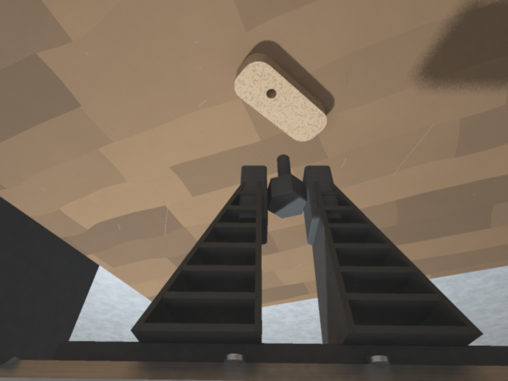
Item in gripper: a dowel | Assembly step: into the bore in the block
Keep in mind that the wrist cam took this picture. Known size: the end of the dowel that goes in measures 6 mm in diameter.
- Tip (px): [283, 159]
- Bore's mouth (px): [271, 93]
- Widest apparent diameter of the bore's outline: 10 px
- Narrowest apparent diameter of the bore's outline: 9 px
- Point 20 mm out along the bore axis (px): [272, 110]
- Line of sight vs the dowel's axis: 40°
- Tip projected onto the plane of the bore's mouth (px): [277, 89]

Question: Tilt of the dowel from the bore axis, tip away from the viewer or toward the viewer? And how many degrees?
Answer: 0°

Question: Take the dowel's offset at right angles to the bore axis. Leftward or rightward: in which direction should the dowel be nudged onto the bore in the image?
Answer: Leftward

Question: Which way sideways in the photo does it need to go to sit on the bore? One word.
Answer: left

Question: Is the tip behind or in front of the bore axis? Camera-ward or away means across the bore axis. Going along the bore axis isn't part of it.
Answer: In front

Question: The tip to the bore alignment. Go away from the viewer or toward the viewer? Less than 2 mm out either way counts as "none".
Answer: Away
